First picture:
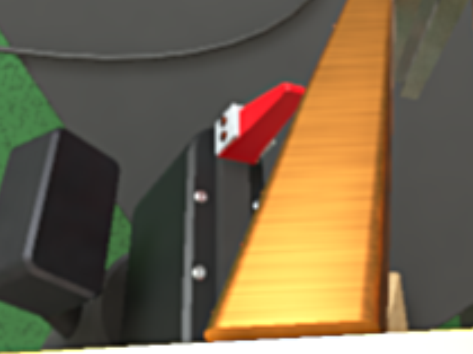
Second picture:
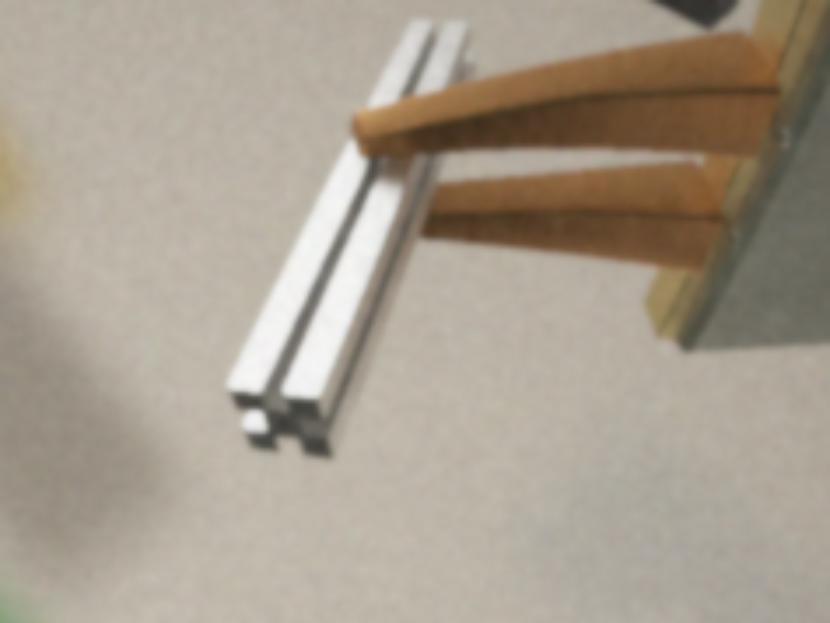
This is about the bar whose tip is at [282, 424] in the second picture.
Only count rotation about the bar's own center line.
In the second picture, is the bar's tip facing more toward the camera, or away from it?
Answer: toward
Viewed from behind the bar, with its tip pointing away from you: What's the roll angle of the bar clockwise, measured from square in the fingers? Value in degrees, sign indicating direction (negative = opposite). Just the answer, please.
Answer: 14
